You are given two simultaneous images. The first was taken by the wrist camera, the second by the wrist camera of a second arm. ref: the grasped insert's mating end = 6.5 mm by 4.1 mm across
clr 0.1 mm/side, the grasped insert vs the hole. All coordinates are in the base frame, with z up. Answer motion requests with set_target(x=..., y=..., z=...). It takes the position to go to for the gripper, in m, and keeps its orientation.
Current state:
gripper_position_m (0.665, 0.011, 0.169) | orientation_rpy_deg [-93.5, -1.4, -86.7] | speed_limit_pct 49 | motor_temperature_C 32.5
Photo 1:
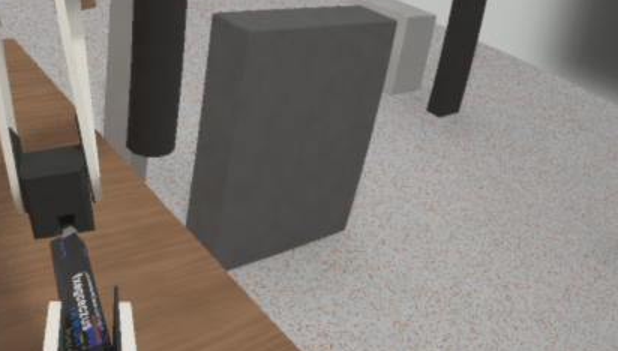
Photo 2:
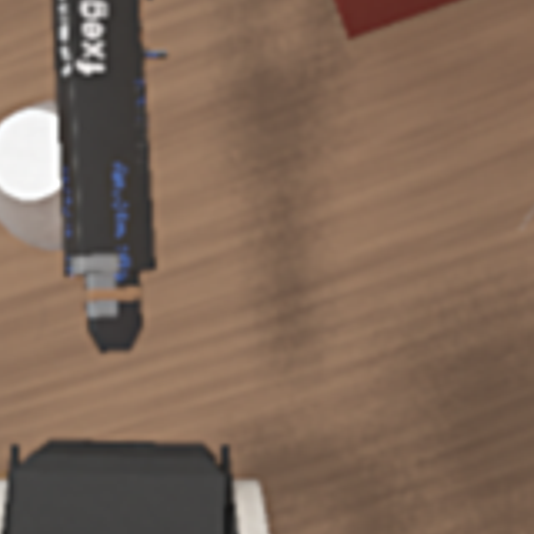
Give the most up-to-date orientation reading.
[-93.5, -1.4, -86.7]

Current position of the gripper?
(0.665, 0.011, 0.169)

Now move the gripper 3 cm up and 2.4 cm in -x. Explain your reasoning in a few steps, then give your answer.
Now at (0.665, 0.011, 0.169)
Move by (-0.024, 0.000, 0.030)
x: 0.665 - 0.024 = 0.641
y: 0.011 + 0.000 = 0.011
z: 0.169 + 0.030 = 0.199
Final answer: set_target(x=0.641, y=0.011, z=0.199)
